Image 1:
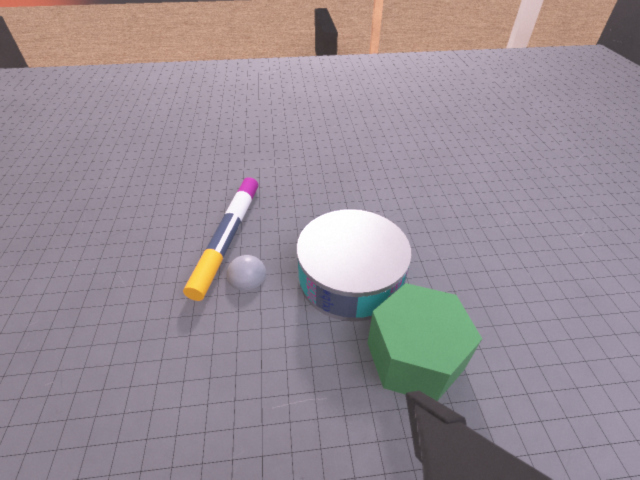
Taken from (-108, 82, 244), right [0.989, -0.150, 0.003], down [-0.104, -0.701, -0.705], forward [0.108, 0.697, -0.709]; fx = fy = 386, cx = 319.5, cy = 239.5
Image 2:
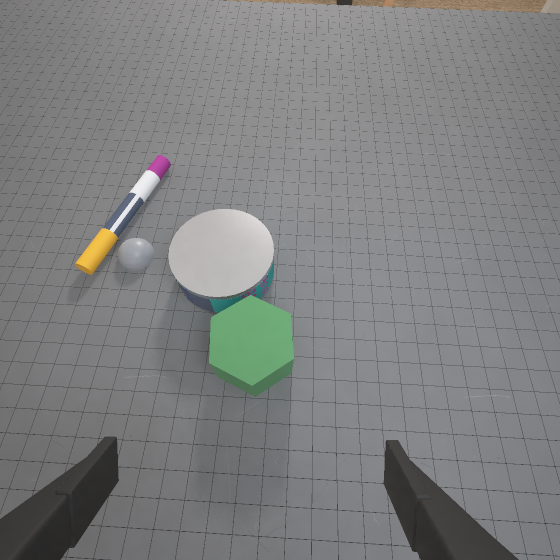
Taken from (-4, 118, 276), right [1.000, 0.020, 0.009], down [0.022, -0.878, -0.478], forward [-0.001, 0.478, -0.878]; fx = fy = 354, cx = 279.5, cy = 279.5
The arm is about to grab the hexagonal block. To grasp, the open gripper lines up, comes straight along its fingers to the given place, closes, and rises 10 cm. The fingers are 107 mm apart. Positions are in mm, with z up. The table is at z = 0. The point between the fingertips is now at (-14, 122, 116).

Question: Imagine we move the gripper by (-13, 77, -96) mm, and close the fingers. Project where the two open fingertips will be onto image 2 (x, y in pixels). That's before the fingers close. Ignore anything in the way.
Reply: (175, 347) and (319, 349)

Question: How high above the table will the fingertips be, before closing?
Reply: 19 mm

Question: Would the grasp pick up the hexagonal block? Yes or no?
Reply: Yes
